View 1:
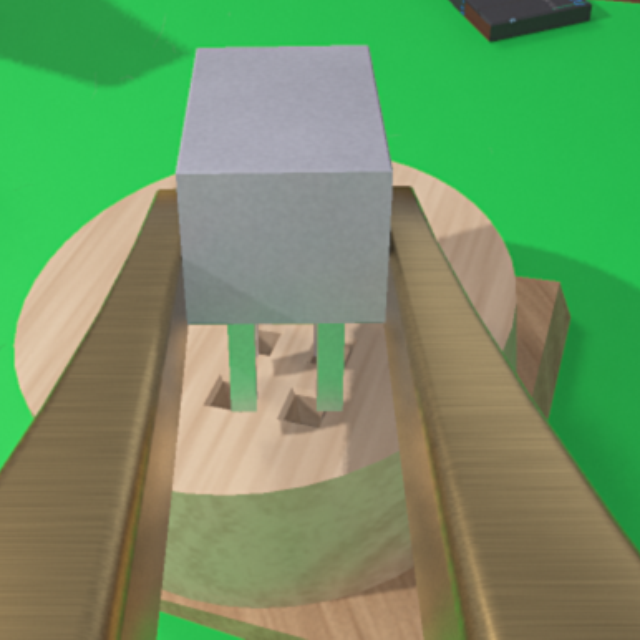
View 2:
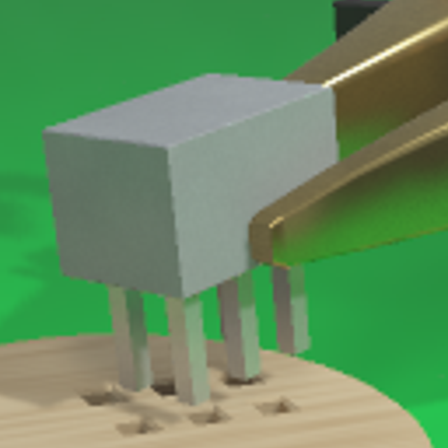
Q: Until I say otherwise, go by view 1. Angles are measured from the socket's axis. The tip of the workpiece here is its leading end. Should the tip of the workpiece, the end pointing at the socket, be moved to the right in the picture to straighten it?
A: Yes

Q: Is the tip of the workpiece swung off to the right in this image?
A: No.

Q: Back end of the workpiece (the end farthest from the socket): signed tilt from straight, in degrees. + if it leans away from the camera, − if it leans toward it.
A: 4°

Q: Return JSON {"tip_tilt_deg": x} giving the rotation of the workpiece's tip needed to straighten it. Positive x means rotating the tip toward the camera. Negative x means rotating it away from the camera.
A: {"tip_tilt_deg": -4}

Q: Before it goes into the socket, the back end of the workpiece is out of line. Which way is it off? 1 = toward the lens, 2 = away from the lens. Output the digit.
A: 2

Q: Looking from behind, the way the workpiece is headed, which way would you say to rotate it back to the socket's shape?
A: Clockwise.

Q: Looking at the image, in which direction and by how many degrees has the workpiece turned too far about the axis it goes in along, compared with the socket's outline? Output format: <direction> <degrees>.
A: counterclockwise 21

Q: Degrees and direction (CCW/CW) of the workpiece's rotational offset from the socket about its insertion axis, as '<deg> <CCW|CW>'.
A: 21 CCW

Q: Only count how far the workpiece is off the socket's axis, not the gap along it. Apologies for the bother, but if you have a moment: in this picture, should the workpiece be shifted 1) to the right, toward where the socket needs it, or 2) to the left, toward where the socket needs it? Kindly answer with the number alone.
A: 1

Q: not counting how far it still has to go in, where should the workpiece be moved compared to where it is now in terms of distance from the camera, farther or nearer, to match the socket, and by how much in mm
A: farther, 5.2 mm

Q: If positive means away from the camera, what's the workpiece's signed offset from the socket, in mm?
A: -5.2 mm
